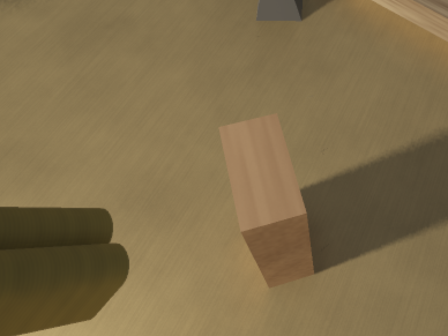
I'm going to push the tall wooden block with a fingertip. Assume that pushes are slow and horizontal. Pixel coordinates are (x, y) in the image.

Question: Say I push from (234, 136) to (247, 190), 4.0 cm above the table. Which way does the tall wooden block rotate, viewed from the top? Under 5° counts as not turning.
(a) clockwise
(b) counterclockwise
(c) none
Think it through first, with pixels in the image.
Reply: In the image, it goes mostly down.
The center of mass is at (272, 210).
The push's line passes left of the center of mass.
Pushing down, left of the center of mass, turns it counterclockwise.
Answer: b
